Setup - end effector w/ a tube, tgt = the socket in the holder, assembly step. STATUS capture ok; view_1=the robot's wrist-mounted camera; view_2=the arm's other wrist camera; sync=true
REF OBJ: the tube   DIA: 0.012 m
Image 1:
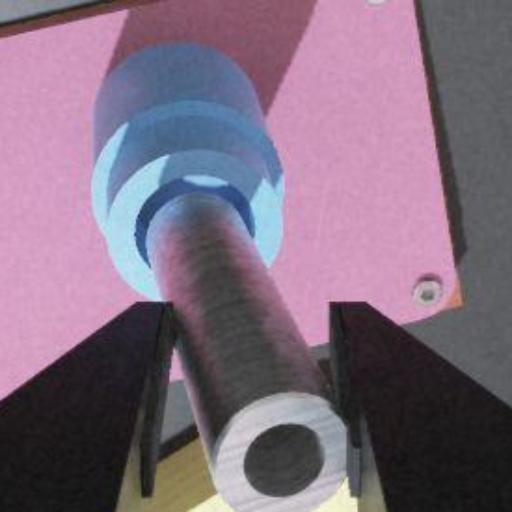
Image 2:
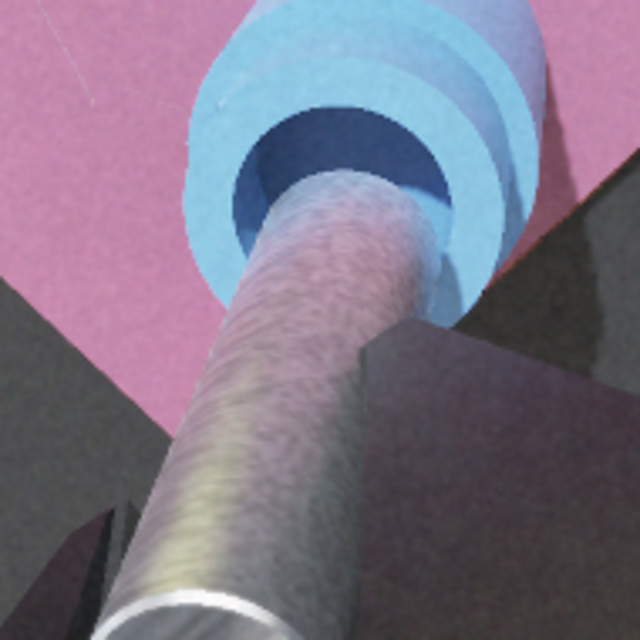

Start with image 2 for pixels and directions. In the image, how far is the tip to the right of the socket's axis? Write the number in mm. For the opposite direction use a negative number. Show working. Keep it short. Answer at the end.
Tip at (349, 253), socket at (341, 212)
Gap along the axis ≈ 5.1 mm
Pushed straight in, it lands at (358, 227)
Its miss has a component of 20.8 px right
Scale that way ≈ 14.7 px/mm
Offset = 20.8 / 14.7 = 1.4 mm
Final answer: 1.4

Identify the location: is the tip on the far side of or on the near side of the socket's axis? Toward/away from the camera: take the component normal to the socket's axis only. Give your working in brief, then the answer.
Image 2: tip at (349, 253), socket at (341, 212)
Image 1: tip at (195, 239), socket at (195, 230)
Let g be the gap along the axis, d the offset away from image 2's camera, and s the offset to the right in image 2
s ≈ 1.4 mm
In image 2 it looks 2.4 mm out along the axis: 0.35 g + 0.94 d - 0.01 s = 2.4
In image 1 it looks 1.0 mm out along the axis: 0.47 g - 0.44 d - 0.77 s = 1.0
Solving: g = 5.1 mm, d = 0.7 mm
Final answer: far side

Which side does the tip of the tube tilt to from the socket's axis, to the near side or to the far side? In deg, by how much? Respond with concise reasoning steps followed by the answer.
Tip at (349, 253)
30 mm back along its center line: (268, 511)
If it were straight, that would be at (281, 457)
The difference has a component of 57.5 px to the far side
At about 17.38 px/mm, that's 57.5 / 17.38 = 3.3 mm
Its tail end leans asin(3.3 / 30) = 6° that way, so its tip points to the near side
Final answer: near side, 6°
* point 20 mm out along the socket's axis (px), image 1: (209, 316)
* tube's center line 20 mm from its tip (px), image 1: (226, 315)
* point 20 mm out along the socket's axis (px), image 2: (300, 324)
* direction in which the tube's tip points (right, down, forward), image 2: [0.18, -0.34, 0.92]
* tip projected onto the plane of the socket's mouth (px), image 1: (192, 220)

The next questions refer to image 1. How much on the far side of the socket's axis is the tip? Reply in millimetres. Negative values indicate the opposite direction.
-1.6
